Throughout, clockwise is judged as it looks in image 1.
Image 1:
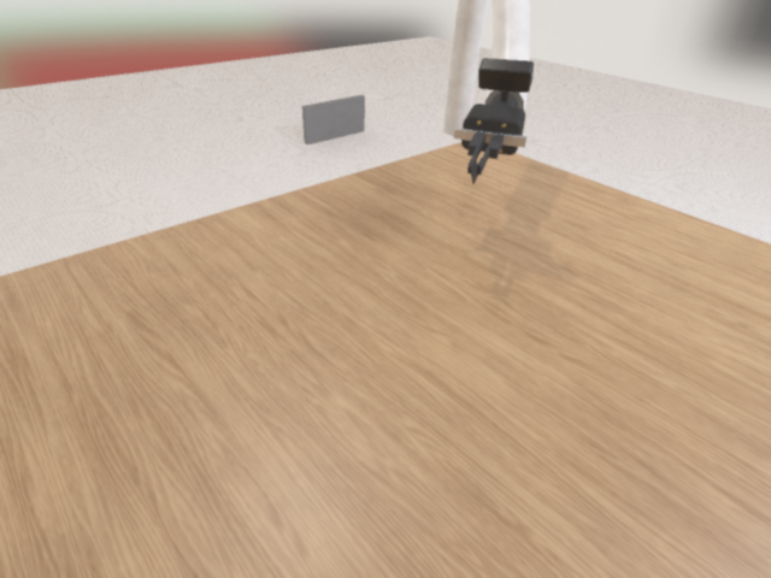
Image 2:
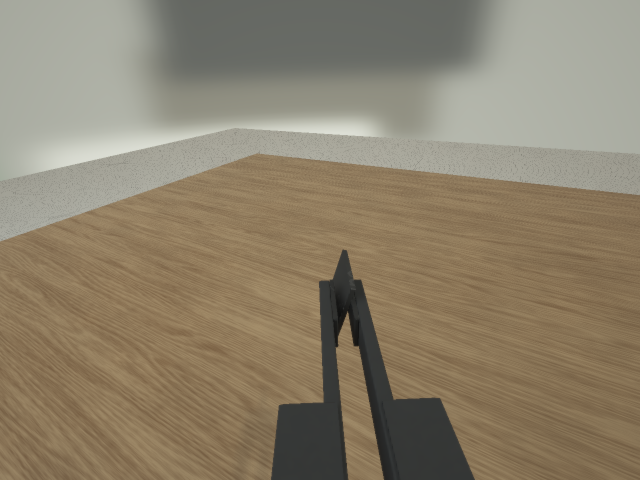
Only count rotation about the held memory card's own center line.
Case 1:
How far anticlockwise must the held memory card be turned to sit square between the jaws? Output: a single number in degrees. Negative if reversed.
-16.8
